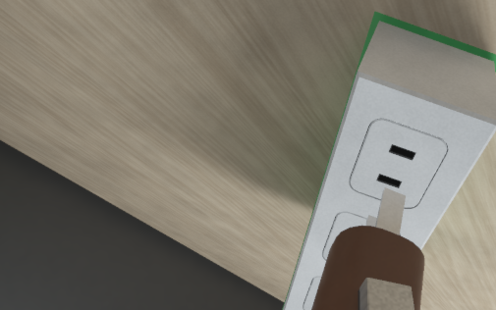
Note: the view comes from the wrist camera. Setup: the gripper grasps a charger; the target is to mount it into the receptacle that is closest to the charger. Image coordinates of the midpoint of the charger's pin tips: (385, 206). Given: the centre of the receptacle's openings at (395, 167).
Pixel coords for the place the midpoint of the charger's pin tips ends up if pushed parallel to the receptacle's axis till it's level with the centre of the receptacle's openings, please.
(394, 164)

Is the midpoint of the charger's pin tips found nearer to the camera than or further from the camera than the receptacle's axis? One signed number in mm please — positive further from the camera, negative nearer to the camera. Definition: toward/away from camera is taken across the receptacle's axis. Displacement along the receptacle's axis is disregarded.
-0.9

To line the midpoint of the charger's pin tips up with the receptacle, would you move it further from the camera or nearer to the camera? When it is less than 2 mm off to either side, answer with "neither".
neither

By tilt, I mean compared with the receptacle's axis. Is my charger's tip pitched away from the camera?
No.

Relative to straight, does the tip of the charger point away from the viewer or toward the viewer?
toward

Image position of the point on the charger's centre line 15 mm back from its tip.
(377, 246)

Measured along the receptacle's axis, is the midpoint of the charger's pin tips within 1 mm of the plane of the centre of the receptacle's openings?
No

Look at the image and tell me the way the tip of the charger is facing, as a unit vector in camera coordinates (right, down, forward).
[0.21, -0.68, 0.70]

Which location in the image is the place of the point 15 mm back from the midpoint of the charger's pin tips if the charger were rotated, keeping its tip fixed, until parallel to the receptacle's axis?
(378, 244)

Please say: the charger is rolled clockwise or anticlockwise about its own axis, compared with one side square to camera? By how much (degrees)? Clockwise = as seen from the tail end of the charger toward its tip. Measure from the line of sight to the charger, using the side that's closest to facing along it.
14° clockwise

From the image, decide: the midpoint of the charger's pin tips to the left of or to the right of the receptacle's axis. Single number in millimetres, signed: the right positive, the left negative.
-0.4

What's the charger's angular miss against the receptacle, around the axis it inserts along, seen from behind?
4 degrees clockwise
